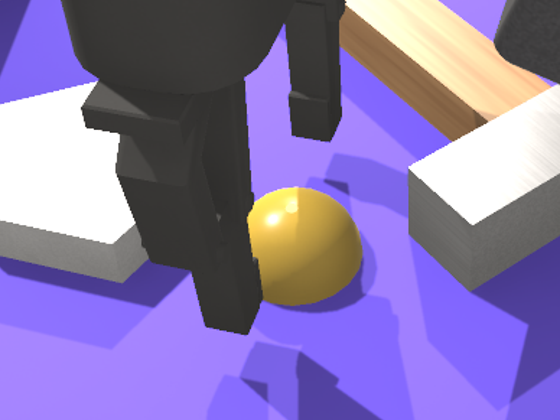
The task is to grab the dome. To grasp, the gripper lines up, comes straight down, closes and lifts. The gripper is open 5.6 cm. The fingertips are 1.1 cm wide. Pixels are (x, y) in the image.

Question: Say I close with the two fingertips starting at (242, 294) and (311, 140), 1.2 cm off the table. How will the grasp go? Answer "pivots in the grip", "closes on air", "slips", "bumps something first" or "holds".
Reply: slips
